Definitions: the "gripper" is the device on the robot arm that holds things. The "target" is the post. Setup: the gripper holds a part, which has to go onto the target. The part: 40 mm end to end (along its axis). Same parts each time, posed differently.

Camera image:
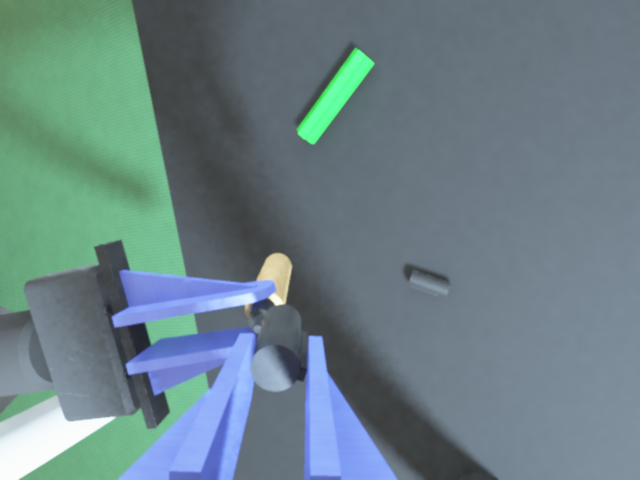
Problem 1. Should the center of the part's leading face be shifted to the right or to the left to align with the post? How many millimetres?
9.3 mm left
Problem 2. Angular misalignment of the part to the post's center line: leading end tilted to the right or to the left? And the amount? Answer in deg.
1° left
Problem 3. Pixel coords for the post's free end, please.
(257, 329)

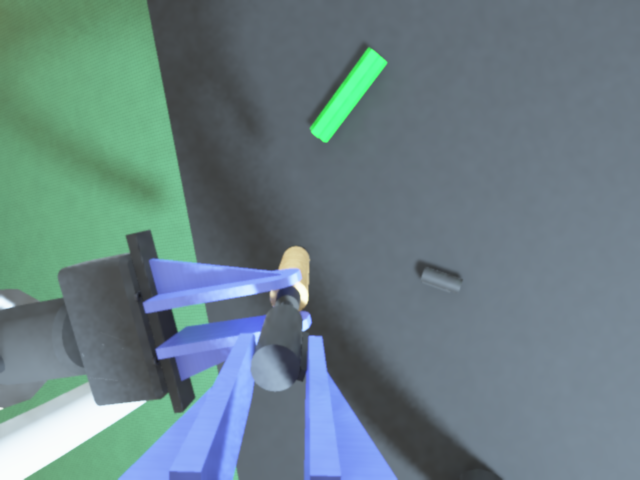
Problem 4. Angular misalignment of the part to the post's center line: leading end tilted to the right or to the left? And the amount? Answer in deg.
0°
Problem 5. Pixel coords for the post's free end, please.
(285, 314)

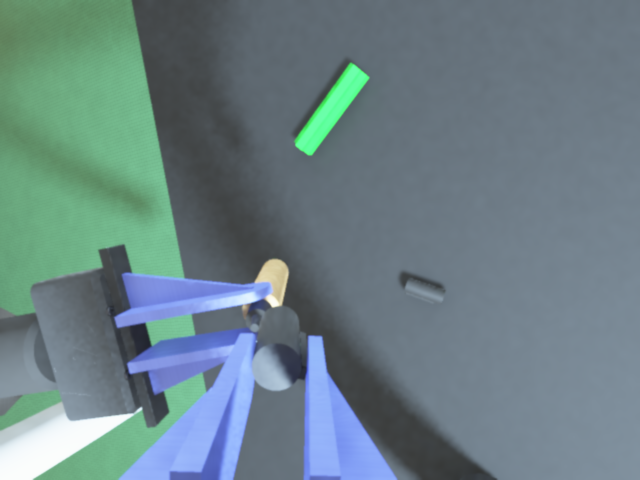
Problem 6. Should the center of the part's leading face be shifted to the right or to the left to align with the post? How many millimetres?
10.1 mm left
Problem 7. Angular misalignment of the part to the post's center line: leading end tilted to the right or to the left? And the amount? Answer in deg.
2° left
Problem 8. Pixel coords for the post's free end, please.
(254, 327)

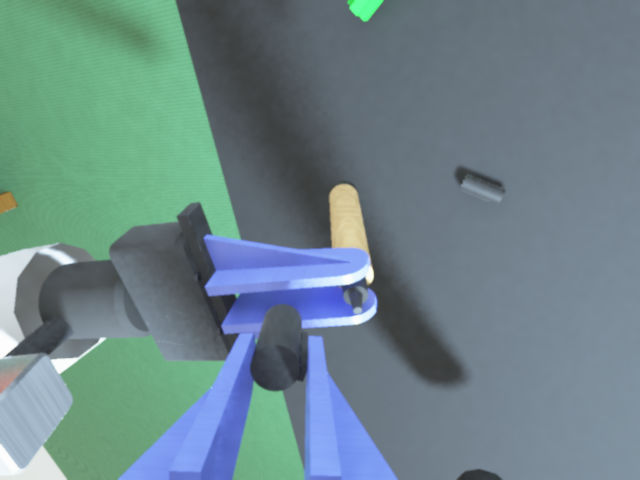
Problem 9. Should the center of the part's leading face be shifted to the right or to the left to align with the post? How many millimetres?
32.0 mm right
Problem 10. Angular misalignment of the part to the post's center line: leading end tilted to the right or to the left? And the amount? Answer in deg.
2° left
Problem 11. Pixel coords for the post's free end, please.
(357, 310)

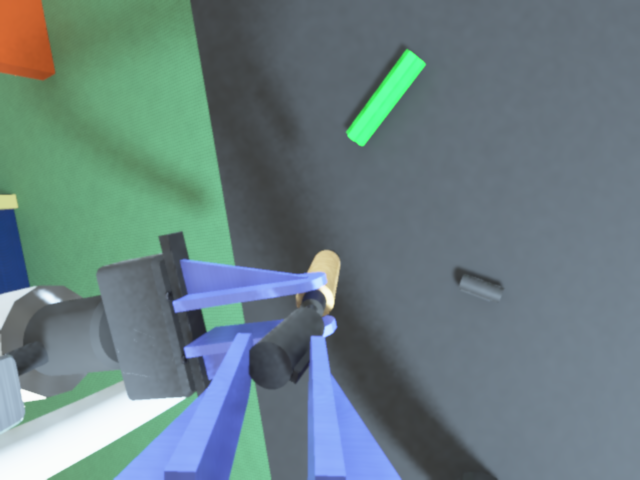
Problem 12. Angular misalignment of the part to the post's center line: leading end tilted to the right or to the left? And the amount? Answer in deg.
11° right
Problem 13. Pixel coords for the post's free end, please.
(308, 318)
